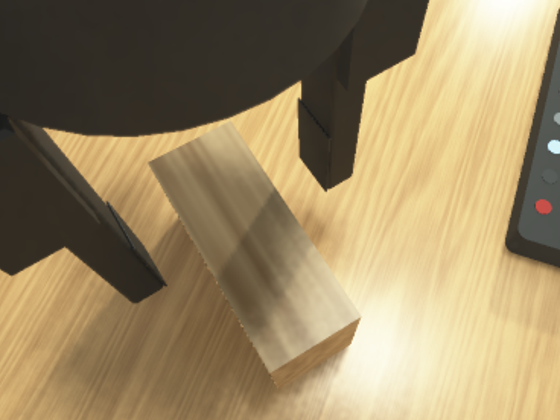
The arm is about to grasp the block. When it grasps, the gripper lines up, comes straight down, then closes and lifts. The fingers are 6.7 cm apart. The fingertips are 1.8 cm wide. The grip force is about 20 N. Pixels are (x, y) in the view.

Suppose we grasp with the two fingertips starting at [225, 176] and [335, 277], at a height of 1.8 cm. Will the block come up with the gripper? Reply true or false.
false
